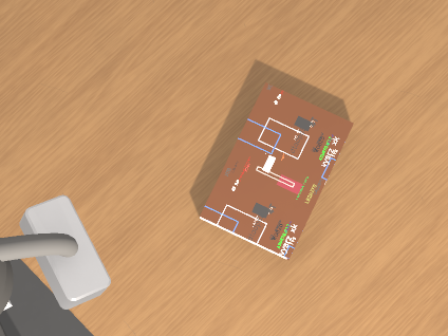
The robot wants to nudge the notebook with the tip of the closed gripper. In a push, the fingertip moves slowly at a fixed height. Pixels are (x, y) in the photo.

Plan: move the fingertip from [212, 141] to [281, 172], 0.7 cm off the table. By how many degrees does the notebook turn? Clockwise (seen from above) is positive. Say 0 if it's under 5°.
0
